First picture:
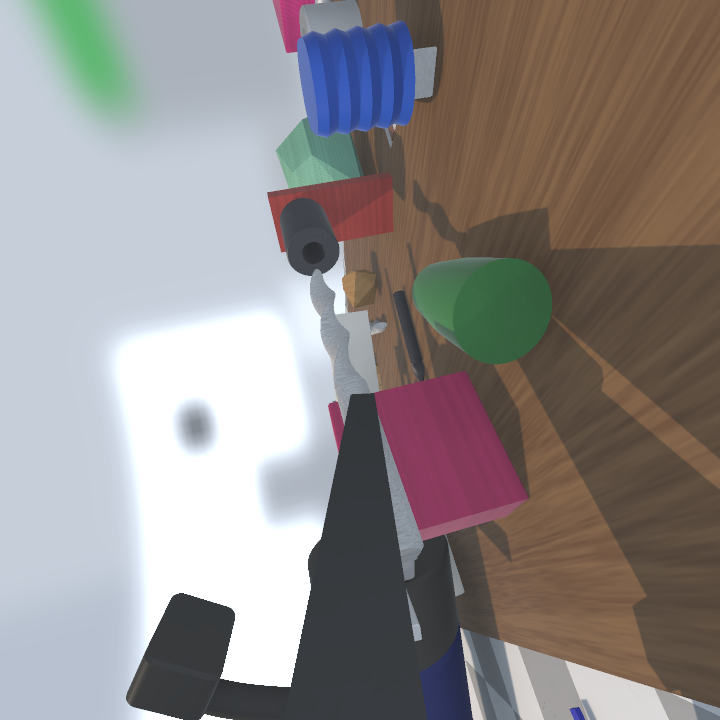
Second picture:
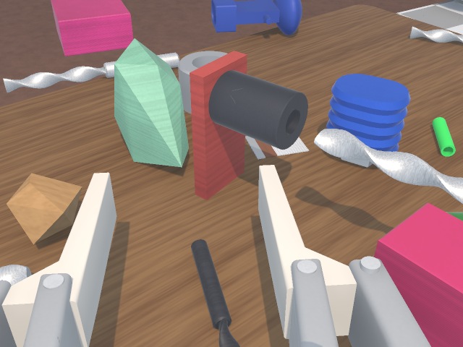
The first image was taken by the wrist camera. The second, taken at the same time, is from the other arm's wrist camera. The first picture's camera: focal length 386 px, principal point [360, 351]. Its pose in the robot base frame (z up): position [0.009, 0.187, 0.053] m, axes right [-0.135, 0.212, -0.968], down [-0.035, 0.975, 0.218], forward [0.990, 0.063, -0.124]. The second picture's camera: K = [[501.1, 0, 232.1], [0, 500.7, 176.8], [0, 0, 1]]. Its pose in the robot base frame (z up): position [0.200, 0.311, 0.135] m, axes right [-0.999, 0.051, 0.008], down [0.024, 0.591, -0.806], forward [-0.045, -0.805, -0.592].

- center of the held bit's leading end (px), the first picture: [318, 279]
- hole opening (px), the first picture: [313, 253]
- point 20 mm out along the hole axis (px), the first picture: [321, 278]
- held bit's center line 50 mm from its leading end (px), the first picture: [345, 367]
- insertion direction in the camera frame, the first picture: [-0.24, -0.66, 0.71]
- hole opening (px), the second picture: [292, 121]
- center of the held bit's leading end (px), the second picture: [320, 136]
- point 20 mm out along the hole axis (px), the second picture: [342, 140]
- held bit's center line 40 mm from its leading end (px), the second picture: [435, 178]
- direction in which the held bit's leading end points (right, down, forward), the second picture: [-0.79, -0.37, 0.49]
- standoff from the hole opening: 14 mm
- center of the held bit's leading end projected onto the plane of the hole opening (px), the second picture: [287, 123]
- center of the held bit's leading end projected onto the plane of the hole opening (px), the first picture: [312, 262]

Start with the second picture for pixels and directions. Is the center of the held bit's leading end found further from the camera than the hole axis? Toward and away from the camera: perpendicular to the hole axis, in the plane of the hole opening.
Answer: no

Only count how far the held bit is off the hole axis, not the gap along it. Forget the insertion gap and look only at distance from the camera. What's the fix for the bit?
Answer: Move it away from the camera.

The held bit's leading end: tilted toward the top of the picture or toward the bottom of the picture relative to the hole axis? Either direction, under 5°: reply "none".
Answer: none
